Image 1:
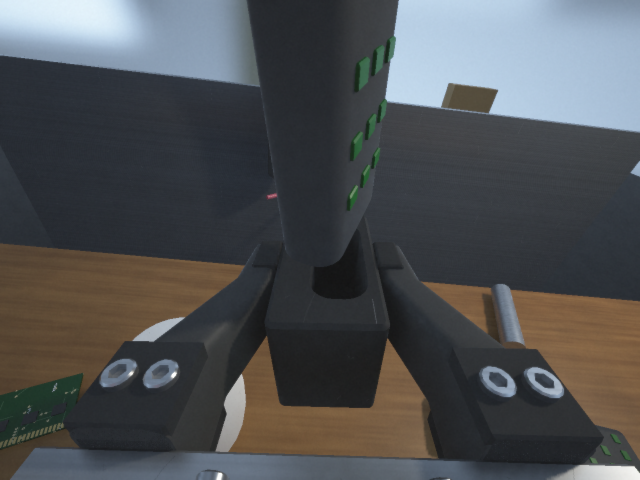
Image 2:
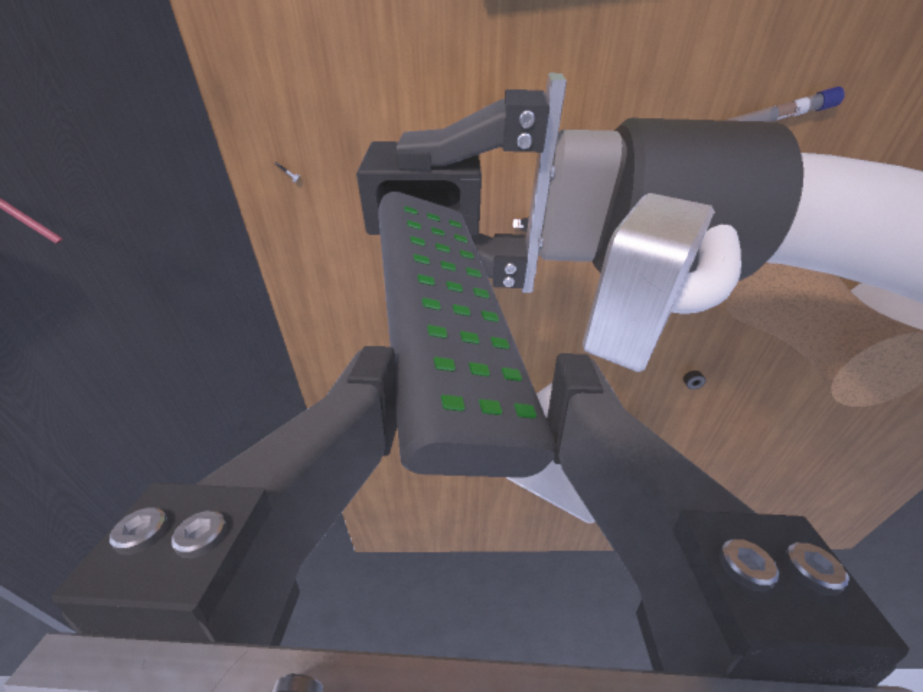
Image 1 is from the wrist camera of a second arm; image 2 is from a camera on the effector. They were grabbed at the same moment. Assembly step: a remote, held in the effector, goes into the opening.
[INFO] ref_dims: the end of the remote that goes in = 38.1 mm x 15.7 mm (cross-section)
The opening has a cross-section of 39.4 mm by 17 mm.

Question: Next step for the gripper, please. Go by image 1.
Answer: Tilt the remote's tail end 10° away from the camera, pivoting on its tip. Roll it 22° counterclockwise, as seen from its tail end. Move the remote 1.9 mm right and 2.2 mm away from the camera. Then guide it straight in.

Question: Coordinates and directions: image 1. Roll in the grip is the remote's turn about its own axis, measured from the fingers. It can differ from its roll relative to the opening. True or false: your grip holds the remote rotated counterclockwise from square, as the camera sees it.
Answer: False

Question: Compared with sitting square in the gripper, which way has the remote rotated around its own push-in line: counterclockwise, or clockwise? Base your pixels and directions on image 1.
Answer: It has rotated clockwise, by 22 degrees.
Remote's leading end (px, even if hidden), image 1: (332, 221)
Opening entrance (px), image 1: (337, 254)
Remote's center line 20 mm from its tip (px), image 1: (333, 158)
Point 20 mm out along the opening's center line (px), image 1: (339, 199)
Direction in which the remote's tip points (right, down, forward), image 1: [0.02, 0.71, 0.70]
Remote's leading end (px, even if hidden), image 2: (422, 216)
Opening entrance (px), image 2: (418, 198)
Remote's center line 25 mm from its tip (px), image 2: (429, 245)
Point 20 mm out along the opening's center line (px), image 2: (415, 218)
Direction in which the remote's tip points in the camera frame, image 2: [-0.19, -0.68, 0.71]
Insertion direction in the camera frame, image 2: [-0.01, -0.69, 0.72]
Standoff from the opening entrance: 14.0 mm
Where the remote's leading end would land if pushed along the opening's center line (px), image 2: (423, 202)
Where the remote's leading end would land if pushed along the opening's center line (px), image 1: (331, 258)
